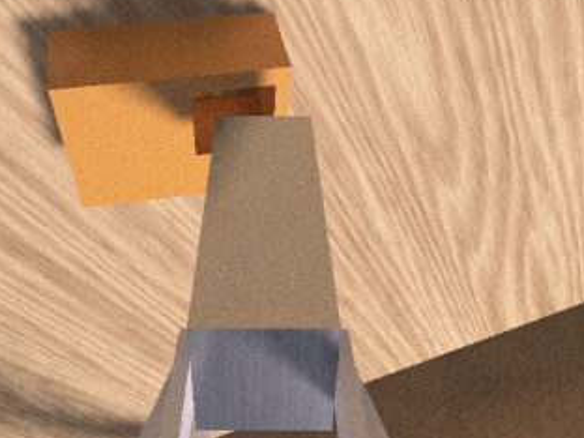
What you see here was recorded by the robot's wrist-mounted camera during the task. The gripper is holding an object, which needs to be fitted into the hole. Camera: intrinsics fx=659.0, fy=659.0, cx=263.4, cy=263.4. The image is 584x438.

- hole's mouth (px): (234, 121)
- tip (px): (263, 158)
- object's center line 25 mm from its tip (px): (263, 194)
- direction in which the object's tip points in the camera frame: [0.00, -0.59, 0.81]
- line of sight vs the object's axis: 27.0°
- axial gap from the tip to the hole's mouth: 32.0 mm
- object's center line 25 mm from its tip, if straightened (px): (277, 212)
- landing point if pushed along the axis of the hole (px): (248, 98)
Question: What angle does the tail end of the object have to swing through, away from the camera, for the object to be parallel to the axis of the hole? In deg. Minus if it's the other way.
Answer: 20.3
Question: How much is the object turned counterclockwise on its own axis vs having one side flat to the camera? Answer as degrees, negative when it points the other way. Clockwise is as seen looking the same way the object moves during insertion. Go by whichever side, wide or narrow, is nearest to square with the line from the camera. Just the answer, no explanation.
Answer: 0.0
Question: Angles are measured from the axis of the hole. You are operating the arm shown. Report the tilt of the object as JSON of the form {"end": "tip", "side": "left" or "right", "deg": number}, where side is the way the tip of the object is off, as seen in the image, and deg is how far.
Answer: {"end": "tip", "side": "right", "deg": 7.0}
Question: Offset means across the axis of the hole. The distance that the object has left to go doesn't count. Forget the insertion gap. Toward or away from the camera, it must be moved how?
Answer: Away from the camera
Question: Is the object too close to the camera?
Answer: Yes.
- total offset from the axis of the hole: 12.2 mm
